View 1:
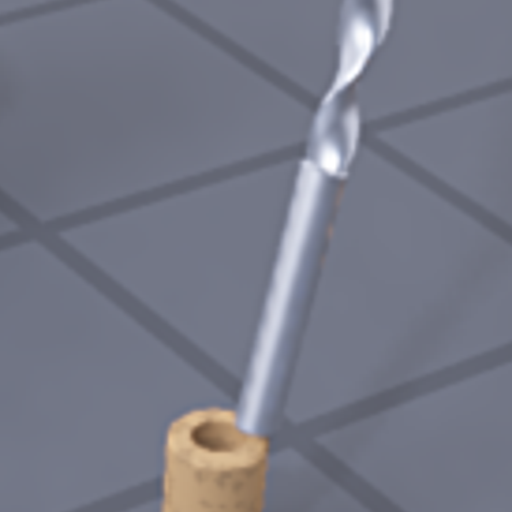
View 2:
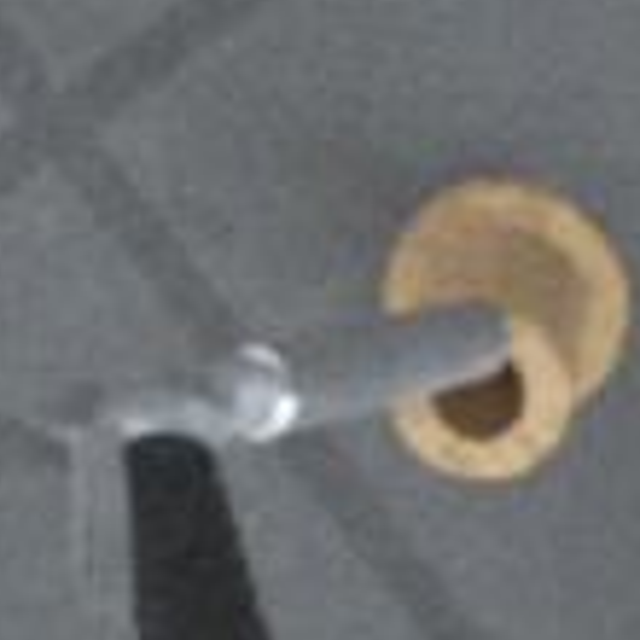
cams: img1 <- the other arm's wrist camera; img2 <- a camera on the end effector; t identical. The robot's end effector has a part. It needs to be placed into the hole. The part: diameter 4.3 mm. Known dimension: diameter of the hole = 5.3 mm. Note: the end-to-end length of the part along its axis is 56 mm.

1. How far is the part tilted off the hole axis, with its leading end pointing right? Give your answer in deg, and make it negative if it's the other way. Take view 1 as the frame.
-9
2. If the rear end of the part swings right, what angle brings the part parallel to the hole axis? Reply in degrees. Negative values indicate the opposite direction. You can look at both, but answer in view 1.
-9
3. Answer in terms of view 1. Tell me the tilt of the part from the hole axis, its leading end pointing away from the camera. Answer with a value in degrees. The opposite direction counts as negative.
-19
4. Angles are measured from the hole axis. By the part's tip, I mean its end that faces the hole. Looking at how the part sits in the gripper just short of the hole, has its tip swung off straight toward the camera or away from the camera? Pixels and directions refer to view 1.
Its tip has swung 19° toward the camera.
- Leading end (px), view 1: [254, 432]
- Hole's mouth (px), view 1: [218, 436]
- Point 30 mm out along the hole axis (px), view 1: [242, 145]
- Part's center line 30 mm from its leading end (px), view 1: [339, 113]
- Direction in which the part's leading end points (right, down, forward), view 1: [-0.24, 0.89, 0.39]
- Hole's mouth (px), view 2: [477, 393]
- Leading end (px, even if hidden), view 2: [476, 335]
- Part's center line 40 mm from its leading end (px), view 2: [87, 435]
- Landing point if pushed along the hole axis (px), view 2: [477, 331]
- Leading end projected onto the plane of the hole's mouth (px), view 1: [254, 439]
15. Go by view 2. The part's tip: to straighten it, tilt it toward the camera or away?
Toward, by 4°.
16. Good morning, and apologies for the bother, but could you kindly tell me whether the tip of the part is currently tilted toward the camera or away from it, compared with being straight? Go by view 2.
Away
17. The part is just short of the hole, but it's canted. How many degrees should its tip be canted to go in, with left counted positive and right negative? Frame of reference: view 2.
+21°
